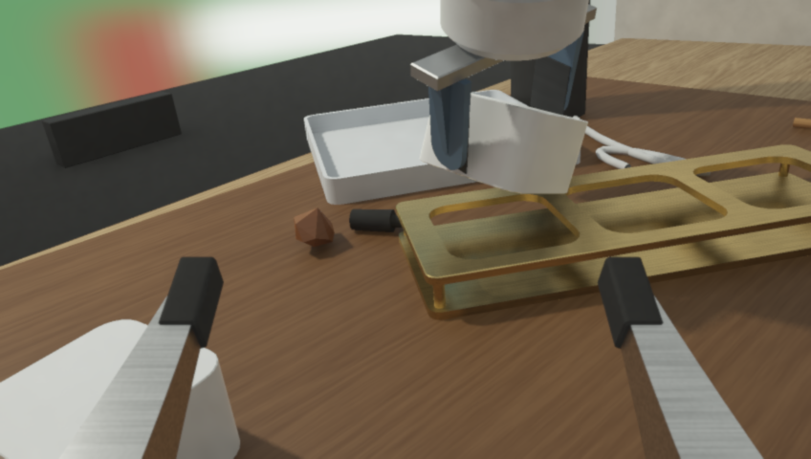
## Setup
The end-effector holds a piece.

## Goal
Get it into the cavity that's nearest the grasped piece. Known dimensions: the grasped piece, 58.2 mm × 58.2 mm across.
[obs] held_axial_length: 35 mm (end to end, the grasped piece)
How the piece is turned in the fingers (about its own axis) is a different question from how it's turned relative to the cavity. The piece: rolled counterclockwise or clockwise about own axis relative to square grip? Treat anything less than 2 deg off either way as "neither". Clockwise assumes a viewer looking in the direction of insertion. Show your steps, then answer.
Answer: Across its lower end, its midline runs from (446, 160) to (546, 193)
Square in the fingers, that would run from (453, 160) to (540, 193)
So it's rolled about 10° counterclockwise
So: counterclockwise
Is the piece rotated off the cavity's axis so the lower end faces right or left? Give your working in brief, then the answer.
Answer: Lower end at (493, 176)
30 mm back along its center line: (510, 114)
If it were straight, that would be at (492, 114)
The difference has a component of 18.3 px right
At about 2.18 px/mm, that's 18.3 / 2.18 = 8.4 mm
Its top leans asin(8.4 / 30) = 16° that way, so its lower end points left
So: left
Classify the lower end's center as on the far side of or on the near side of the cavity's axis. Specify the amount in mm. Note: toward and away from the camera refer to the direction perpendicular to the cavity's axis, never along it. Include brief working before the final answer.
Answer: Lower end at (493, 176), cavity at (500, 223)
Gap along the axis ≈ 20.4 mm
Pushed straight in, it lands at (494, 214)
Its miss has a component of 8.7 px to the far side
Scale that way ≈ 0.86 px/mm
Offset = 8.7 / 0.86 = 10.1 mm
So: 10.1 mm to the far side
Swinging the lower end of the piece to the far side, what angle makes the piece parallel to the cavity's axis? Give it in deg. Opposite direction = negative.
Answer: +13
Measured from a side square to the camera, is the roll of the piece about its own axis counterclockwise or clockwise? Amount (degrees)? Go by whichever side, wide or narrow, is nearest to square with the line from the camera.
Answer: 31 deg clockwise
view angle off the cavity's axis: 65 deg
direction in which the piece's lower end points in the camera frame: [-0.22, 0.94, 0.25]
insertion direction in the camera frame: [0.08, 0.90, 0.43]
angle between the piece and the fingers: 31 deg
